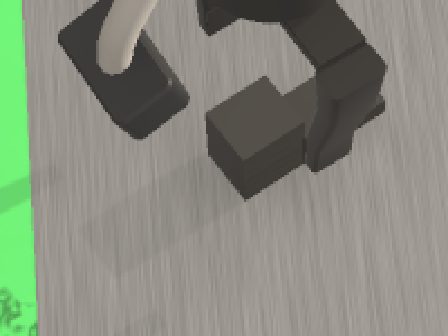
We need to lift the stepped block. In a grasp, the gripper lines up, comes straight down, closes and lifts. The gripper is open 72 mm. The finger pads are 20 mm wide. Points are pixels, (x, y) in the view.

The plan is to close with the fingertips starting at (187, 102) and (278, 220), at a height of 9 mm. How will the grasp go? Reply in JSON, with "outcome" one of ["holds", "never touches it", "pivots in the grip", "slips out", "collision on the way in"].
{"outcome": "holds"}
